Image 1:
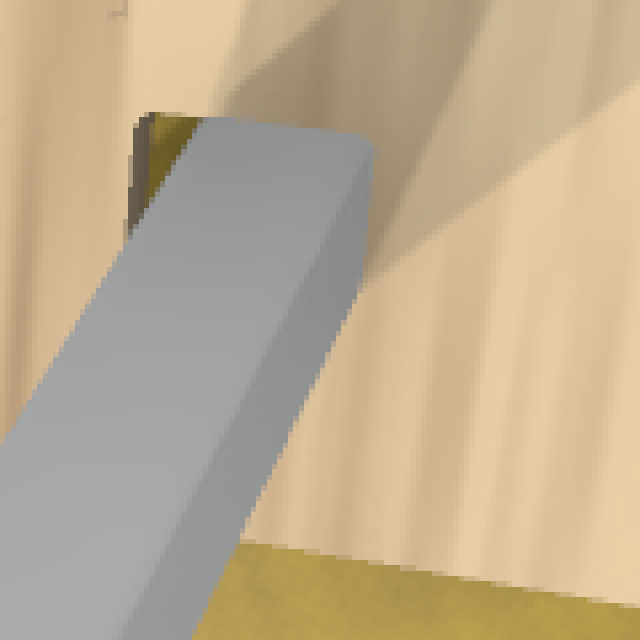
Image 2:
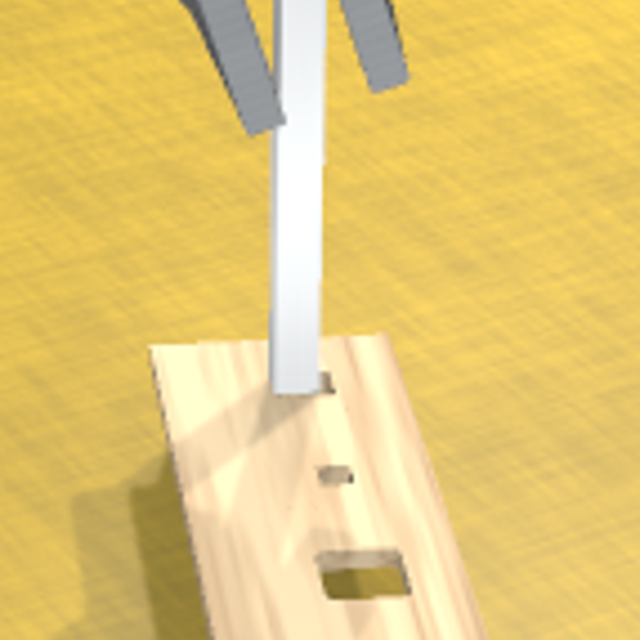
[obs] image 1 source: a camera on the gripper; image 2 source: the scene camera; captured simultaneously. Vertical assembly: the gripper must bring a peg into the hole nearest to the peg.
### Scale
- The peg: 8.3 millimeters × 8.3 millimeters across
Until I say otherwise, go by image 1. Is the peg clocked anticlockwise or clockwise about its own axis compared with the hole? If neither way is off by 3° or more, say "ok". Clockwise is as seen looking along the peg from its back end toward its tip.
ok
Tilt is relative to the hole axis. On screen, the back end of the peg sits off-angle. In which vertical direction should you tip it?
Up
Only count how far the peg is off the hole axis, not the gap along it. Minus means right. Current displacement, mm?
-3 mm
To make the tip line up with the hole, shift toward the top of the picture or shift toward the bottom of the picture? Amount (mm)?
Down, 1 mm
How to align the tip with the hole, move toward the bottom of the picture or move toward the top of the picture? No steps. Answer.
Down
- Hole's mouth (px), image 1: [217, 211]
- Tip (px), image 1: [280, 206]
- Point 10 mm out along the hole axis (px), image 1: [165, 284]
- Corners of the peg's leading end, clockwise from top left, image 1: [199, 111], [378, 134], [360, 299], [187, 274]
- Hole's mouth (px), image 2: [309, 384]
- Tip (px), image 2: [293, 385]
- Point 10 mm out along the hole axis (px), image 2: [311, 337]
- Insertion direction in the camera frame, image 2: [-0.05, 0.84, 0.55]
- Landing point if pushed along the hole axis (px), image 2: [293, 387]
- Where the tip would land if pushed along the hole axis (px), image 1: [283, 202]
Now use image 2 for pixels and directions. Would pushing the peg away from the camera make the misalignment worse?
No
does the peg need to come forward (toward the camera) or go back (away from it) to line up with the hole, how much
back, 1 mm
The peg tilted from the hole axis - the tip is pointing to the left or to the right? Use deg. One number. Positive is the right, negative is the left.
1
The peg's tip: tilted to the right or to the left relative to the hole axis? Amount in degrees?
Right, 1°
